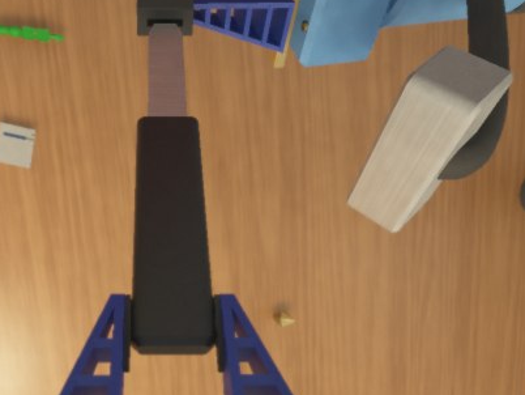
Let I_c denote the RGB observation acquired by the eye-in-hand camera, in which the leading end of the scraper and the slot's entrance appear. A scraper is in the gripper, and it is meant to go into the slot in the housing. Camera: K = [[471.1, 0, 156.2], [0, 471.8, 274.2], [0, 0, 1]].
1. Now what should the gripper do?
It's lined up and straight, so push it straight in.
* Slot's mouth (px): [165, 22]
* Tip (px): [165, 24]
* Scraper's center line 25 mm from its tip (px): [166, 58]
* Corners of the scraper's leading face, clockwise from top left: [154, 23], [175, 23], [175, 25], [154, 25]
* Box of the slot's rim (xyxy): [147, 18, 183, 26]
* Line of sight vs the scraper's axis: 28.9°
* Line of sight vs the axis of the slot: 28.7°
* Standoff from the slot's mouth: 2 mm
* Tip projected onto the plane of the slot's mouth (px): [165, 22]
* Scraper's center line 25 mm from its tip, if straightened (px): [166, 58]
